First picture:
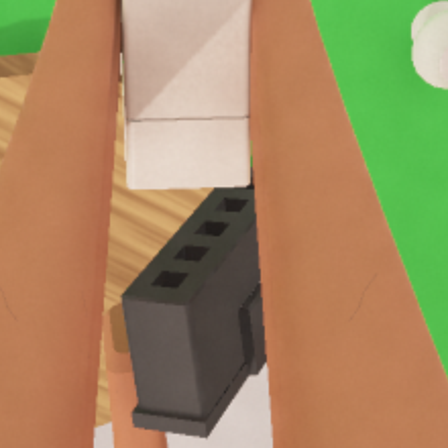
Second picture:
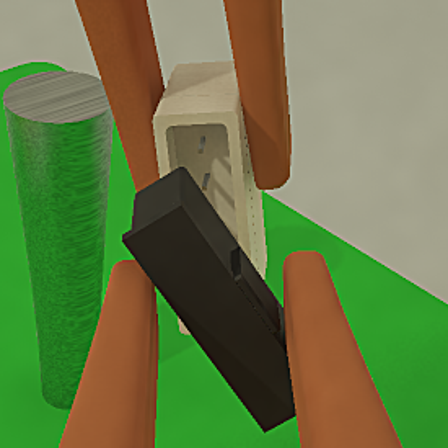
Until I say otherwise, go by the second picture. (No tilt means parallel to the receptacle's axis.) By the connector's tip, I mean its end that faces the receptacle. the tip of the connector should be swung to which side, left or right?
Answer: right

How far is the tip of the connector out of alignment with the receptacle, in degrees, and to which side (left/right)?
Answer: 6 degrees, left

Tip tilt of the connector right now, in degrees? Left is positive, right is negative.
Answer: +6°

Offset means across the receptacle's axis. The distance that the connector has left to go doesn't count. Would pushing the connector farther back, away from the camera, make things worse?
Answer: No

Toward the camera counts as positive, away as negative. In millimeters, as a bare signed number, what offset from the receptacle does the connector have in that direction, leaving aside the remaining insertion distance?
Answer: 1.2

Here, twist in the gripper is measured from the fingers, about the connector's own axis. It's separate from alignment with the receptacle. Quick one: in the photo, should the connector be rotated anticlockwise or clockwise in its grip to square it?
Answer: It should be rotated clockwise in its grip.

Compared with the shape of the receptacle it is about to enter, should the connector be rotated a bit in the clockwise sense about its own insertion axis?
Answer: Yes

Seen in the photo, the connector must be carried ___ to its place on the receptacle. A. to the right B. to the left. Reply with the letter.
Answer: B

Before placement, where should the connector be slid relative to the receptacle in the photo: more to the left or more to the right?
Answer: It should be slid more to the left.

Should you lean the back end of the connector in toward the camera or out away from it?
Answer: away

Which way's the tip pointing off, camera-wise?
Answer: Away from the camera.
